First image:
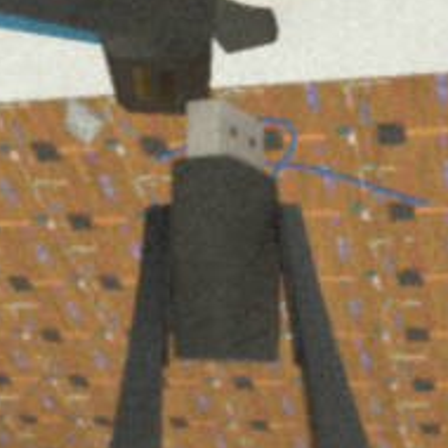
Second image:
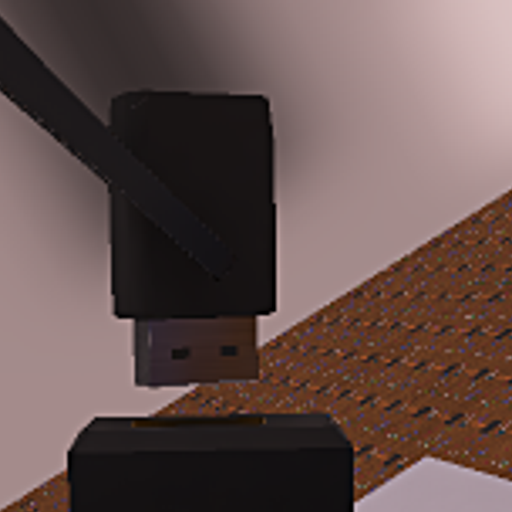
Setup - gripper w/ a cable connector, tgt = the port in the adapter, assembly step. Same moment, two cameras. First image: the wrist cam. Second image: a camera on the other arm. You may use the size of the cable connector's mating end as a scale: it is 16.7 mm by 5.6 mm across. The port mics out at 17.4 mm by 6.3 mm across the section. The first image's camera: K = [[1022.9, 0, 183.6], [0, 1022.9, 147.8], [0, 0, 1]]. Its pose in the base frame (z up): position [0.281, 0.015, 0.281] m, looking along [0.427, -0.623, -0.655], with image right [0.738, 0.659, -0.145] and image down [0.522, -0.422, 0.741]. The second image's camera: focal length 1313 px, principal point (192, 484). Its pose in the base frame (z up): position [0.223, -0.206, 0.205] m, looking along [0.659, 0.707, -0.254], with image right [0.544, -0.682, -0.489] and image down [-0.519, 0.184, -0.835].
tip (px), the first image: (226, 111)
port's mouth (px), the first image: (156, 86)
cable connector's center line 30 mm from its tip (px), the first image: (227, 303)
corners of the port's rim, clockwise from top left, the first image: (133, 68), (174, 70), (176, 102), (139, 100)
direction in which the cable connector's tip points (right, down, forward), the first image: [0.00, -0.97, 0.23]
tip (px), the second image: (197, 383)
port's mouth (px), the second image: (198, 422)
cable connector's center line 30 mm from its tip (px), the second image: (191, 163)
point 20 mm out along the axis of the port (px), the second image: (195, 268)
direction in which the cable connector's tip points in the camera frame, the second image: [0.03, 0.99, 0.14]
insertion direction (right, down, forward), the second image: [0.02, 0.98, 0.20]
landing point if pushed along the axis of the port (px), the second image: (197, 409)
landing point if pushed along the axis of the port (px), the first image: (227, 89)

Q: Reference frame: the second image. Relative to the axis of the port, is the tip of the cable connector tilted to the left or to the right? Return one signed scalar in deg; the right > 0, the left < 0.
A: 0

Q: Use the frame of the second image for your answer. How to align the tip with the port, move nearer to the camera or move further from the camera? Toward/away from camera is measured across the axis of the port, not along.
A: nearer

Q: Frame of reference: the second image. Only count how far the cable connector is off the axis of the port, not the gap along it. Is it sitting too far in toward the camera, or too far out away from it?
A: Too far out away from it

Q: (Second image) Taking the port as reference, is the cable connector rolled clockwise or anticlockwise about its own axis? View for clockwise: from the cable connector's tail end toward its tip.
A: anticlockwise

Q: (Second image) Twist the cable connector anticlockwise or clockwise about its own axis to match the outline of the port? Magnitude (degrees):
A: clockwise, 26°

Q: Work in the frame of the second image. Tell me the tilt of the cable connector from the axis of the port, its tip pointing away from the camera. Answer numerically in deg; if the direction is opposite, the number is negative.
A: -3

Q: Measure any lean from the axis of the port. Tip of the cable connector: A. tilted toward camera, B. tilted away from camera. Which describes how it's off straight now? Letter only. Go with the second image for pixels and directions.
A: A

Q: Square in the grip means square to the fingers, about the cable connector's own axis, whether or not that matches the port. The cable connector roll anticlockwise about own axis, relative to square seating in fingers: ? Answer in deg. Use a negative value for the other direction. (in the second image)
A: 26

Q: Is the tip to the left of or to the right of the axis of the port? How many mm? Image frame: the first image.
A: right, 11.4 mm

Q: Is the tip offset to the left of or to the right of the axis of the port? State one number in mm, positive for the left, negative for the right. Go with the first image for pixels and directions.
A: -11.4
